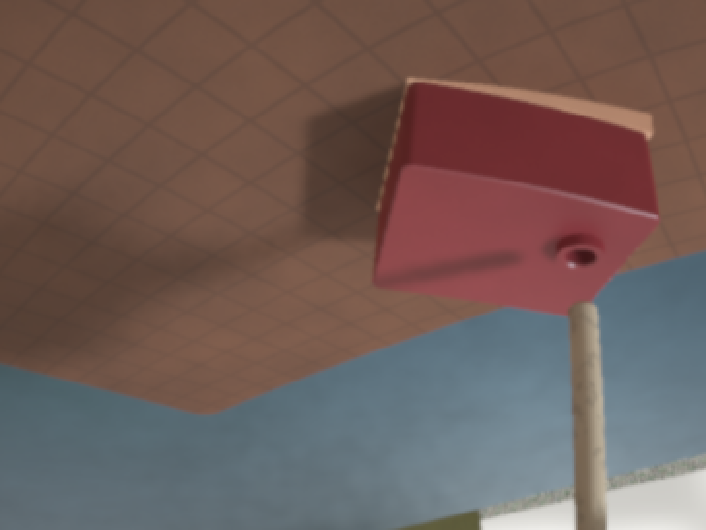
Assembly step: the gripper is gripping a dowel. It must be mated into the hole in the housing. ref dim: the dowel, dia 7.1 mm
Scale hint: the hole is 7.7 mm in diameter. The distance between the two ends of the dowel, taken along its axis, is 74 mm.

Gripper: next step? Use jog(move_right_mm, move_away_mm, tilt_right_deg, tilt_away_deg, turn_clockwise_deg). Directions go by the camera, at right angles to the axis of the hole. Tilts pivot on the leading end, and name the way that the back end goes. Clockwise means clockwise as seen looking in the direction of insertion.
jog(0.3, -0.1, 0, 0, 0)
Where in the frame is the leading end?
(582,305)
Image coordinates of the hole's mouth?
(580,258)
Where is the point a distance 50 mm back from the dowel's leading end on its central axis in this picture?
(590,507)
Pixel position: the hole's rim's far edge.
(581,266)
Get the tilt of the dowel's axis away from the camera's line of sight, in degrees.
60.4°
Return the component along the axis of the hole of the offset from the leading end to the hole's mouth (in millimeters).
14 mm
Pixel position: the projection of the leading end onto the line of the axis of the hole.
(583,305)
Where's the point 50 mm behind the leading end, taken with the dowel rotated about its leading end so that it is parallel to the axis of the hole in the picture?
(588,507)
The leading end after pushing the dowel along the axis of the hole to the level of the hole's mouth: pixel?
(579,258)
